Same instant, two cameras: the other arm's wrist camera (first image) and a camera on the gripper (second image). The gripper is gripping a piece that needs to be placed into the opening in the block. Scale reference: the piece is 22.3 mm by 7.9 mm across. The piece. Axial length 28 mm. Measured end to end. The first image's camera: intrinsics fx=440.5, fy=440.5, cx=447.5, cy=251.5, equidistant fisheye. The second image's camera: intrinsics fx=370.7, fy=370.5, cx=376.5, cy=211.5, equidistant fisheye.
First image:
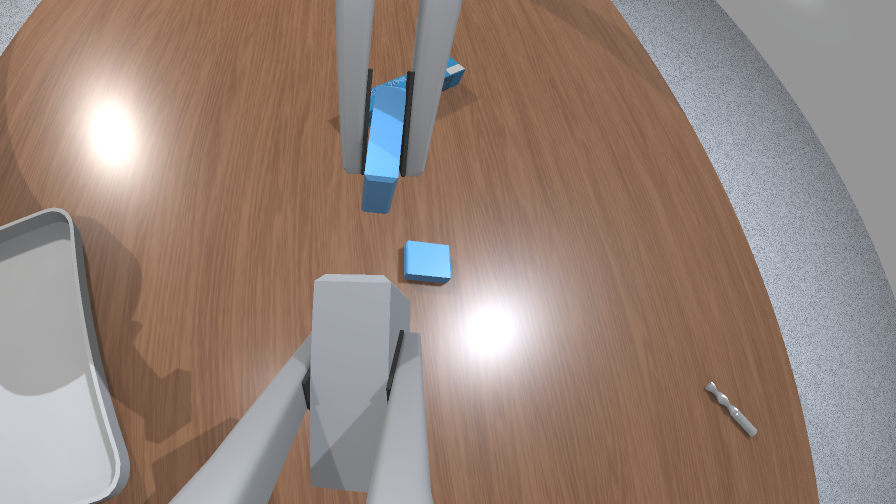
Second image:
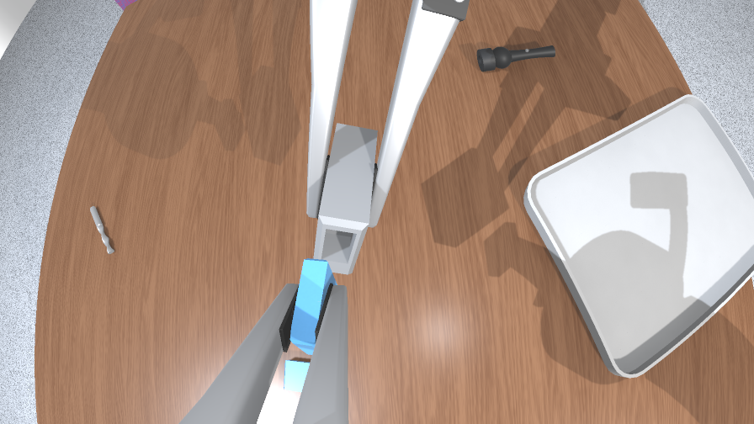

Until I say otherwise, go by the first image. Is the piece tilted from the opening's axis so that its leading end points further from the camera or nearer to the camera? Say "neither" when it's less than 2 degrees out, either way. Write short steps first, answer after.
Leading end at x=377, y=198
20 mm back along its center line: x=384, y=131
If it were straight, that would be at x=382, y=128
The difference has a component of 2.5 px further from the camera
At about 1.7 px/mm, that's 2.5 / 1.7 = 1.5 mm
Its rear end leans asin(1.5 / 20) = 4° that way, so its leading end points nearer to the camera
So: nearer
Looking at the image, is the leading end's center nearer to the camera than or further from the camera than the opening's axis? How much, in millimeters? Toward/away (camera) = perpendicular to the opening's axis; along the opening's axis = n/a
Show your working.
The first image: leading end at x=377, y=198, opening at x=367, y=283
The second image: leading end at x=322, y=271, opening at x=337, y=247
Let g be the gap along the axis, d the offset away from the first image's camera, and s the offset to the right in the first image
s ≈ 1.4 mm
In the first image it looks 21.5 mm out along the axis: 0.99 g - 0.13 d = 21.5
In the second image it looks 8.7 mm out along the axis: 0.88 g + 0.48 d + 0.08 s = 8.7
Solving: g = 19.4 mm, d = -17.7 mm
So: 17.7 mm nearer
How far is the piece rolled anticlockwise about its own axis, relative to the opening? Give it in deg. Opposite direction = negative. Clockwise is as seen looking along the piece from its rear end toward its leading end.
14
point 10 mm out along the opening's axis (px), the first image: x=369, y=249
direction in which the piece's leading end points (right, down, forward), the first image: [-0.04, 0.96, -0.29]
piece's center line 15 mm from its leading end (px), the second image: x=315, y=312
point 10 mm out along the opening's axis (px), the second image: x=334, y=269
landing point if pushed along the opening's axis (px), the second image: x=329, y=224
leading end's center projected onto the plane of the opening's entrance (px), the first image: x=373, y=274
